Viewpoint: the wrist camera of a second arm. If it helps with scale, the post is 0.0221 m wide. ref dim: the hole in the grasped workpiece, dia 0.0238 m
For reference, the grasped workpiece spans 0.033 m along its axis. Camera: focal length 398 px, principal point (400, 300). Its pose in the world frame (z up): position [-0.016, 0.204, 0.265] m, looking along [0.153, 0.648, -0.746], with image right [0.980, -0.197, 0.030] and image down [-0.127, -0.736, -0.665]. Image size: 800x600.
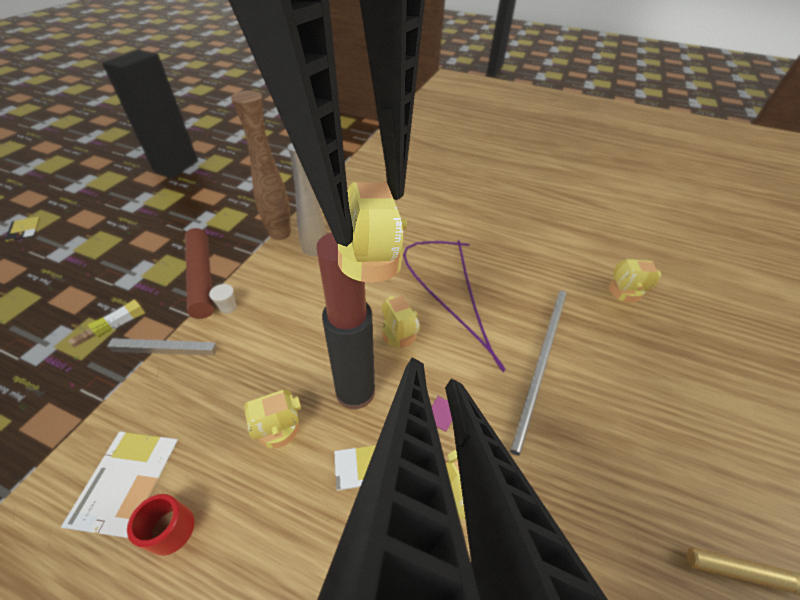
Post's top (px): (339, 245)
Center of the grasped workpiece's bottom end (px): (369, 262)
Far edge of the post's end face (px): (339, 230)
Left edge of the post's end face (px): (316, 246)
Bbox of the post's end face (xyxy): [316, 230, 363, 261]
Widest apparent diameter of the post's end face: 47 px
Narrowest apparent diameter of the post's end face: 30 px
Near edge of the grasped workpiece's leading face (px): (372, 282)
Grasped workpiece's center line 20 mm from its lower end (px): (372, 224)
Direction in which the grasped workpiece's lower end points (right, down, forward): [-0.10, 0.74, 0.66]
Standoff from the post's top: 2 mm
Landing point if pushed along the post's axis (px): (369, 265)
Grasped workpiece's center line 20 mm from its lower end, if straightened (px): (368, 227)
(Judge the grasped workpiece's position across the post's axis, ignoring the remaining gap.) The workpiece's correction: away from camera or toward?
Away from the camera.
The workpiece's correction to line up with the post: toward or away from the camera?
Away
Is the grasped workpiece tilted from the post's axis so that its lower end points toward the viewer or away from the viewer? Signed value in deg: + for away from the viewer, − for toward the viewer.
-6
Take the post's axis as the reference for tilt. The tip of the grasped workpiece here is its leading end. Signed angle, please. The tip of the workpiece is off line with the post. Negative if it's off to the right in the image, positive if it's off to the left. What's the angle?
5°
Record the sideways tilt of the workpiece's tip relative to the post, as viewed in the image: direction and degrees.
Left, 5°
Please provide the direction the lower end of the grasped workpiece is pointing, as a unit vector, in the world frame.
[-0.09, -0.09, -0.99]
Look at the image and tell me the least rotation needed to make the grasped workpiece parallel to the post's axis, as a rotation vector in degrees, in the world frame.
[5, -5, 0]
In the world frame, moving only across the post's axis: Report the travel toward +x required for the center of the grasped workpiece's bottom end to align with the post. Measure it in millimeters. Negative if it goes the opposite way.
-12
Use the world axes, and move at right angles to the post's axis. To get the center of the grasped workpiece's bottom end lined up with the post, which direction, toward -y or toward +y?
+y
